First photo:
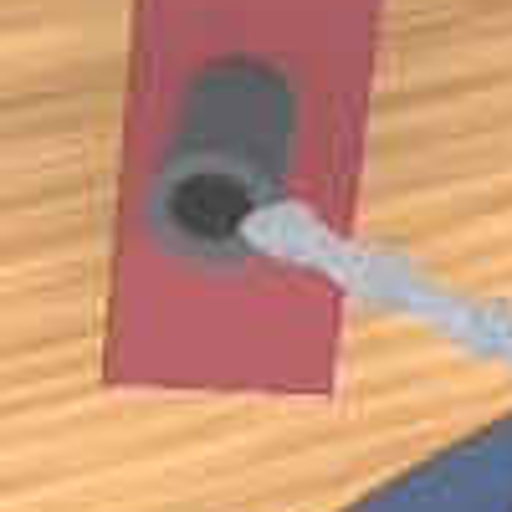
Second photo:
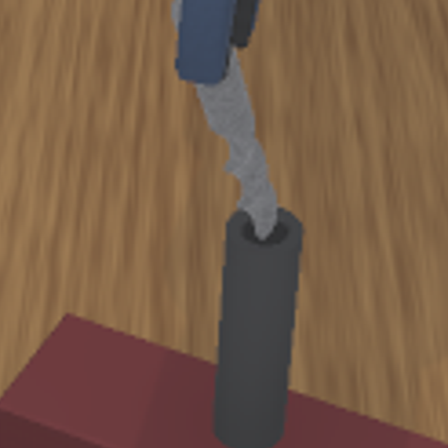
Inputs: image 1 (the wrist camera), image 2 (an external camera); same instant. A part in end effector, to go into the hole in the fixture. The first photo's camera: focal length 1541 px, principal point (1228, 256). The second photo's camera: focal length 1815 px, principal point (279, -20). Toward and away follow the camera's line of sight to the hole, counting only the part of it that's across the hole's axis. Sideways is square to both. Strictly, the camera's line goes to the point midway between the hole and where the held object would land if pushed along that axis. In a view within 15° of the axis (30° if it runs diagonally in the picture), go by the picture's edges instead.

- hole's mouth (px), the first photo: (211, 208)
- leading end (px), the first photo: (268, 219)
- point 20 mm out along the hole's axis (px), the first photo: (193, 281)
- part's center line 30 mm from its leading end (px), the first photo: (469, 314)
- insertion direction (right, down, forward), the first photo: [-0.46, -0.35, 0.82]
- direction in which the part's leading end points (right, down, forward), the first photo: [-0.86, -0.29, 0.42]
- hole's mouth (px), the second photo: (264, 228)
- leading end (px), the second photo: (262, 220)
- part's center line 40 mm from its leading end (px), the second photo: (229, 112)
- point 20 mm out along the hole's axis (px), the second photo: (273, 118)
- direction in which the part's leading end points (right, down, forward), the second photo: [0.10, 0.45, 0.89]
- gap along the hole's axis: 5.6 mm
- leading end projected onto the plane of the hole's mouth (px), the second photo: (260, 250)
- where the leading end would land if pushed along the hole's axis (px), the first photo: (271, 201)
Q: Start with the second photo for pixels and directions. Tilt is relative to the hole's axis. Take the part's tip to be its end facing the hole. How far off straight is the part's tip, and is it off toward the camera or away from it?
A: 32°, away from the camera
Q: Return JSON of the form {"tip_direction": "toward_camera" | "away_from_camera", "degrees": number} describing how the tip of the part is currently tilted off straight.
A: {"tip_direction": "away_from_camera", "degrees": 32}
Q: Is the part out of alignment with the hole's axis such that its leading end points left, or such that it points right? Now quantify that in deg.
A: right, 8°
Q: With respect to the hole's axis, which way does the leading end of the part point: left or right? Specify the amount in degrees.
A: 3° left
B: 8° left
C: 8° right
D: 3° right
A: C
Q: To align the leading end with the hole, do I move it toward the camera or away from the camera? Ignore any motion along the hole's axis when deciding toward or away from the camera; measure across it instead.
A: away
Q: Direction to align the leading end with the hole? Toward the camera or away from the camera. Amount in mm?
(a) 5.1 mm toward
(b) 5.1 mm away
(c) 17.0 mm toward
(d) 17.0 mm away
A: b
